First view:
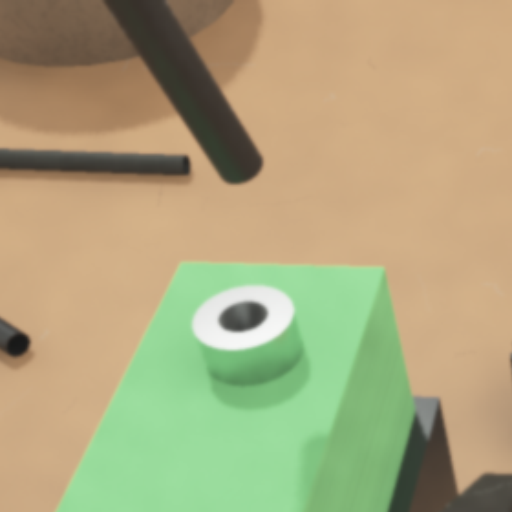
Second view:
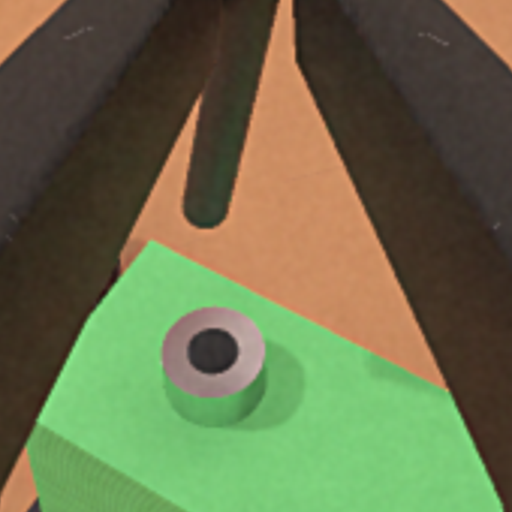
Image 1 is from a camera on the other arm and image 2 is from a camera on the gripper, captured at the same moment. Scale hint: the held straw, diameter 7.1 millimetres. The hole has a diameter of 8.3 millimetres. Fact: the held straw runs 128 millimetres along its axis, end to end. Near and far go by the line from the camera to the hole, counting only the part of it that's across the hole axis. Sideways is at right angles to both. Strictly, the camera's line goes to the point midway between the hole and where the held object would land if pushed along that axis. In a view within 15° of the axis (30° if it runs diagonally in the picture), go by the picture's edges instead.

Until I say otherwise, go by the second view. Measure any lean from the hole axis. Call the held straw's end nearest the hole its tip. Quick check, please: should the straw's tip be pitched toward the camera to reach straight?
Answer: Yes
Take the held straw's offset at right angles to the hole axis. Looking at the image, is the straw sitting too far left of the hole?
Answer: No
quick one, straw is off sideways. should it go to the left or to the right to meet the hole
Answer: to the left
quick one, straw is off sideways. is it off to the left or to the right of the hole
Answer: to the right
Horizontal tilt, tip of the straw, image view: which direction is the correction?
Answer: Right
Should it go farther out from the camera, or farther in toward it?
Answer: Farther in toward the camera, 6.4 mm.
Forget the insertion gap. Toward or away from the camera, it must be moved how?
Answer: Toward the camera
